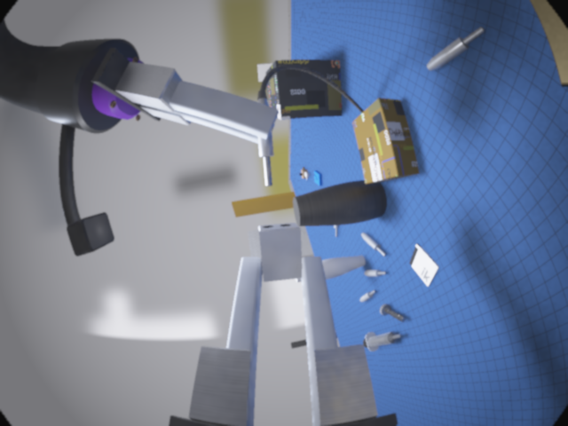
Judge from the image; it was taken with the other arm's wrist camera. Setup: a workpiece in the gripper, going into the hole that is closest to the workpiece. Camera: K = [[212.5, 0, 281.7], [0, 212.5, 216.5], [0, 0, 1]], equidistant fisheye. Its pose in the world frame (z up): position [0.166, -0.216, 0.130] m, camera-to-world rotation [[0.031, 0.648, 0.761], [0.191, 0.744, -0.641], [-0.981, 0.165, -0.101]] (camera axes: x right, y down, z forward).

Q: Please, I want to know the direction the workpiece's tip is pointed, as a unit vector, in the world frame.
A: [0.76, 0.65, 0.07]
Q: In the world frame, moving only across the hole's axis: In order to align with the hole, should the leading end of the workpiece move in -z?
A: no
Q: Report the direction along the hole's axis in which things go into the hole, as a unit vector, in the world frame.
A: [0.76, 0.64, 0.09]
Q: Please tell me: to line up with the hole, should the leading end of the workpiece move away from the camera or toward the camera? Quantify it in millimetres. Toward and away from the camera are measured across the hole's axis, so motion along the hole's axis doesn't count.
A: Unclear from this view: somewhere between 2.0 mm toward and 12.0 mm away. A closer look or another angle would help.
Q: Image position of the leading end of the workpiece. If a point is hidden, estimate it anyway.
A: (269, 186)
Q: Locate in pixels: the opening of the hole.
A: (267, 226)
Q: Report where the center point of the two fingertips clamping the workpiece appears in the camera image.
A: (272, 130)
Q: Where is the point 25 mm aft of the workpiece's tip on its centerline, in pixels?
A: (265, 144)
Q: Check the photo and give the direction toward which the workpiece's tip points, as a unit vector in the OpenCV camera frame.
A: [0.08, 0.98, 0.16]
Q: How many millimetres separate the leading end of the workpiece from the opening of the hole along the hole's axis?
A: 24.9 mm
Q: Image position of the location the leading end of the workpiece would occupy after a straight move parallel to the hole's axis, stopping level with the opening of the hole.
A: (271, 227)
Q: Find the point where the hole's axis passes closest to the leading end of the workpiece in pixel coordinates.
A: (265, 186)
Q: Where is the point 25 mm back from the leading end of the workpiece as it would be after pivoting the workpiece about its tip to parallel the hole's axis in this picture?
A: (266, 144)
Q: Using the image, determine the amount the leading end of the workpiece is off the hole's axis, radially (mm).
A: 3.5
